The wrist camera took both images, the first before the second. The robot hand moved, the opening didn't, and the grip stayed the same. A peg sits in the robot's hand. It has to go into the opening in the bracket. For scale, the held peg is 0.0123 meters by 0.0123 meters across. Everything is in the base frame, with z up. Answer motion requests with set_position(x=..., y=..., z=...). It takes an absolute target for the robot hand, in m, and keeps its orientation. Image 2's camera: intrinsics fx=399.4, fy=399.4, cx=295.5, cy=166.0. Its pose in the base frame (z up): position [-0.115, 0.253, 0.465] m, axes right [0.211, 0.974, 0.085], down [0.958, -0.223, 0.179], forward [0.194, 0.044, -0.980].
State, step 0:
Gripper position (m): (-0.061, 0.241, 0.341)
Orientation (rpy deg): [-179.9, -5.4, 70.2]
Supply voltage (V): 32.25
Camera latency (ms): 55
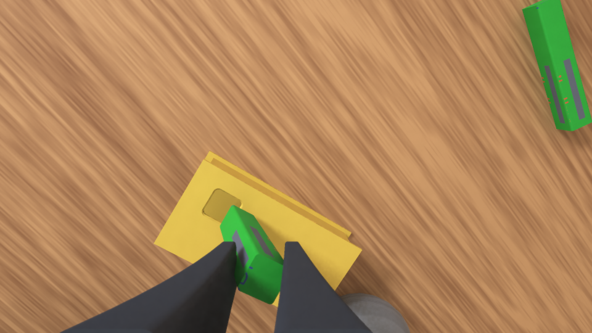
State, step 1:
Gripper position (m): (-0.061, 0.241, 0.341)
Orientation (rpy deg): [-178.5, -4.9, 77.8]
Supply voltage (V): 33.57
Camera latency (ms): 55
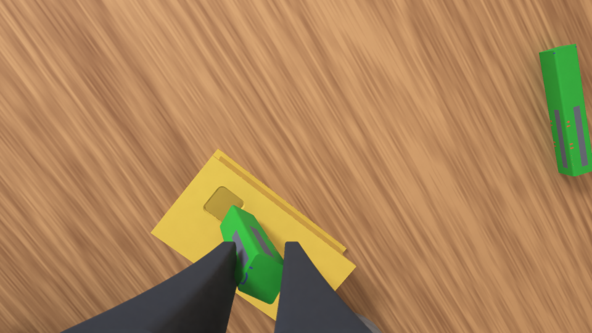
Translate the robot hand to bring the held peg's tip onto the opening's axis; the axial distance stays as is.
set_position(x=-0.068, y=0.236, z=0.341)

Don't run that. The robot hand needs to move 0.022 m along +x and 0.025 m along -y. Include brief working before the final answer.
Now at (-0.061, 0.241, 0.341)
Move by (0.022, -0.025, 0.000)
x: -0.061 + 0.022 = -0.039
y: 0.241 - 0.025 = 0.216
z: 0.341 + 0.000 = 0.341
So: set_position(x=-0.039, y=0.216, z=0.341)
